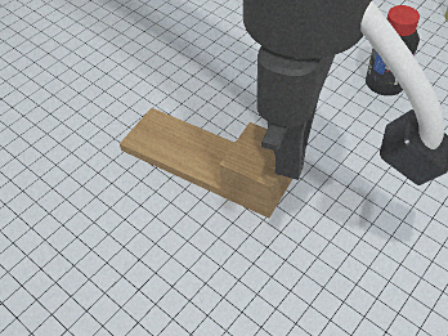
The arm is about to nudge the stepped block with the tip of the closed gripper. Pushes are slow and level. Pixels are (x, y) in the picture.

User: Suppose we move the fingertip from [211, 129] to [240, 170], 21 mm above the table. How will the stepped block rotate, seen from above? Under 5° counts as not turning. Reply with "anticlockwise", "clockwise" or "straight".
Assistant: straight
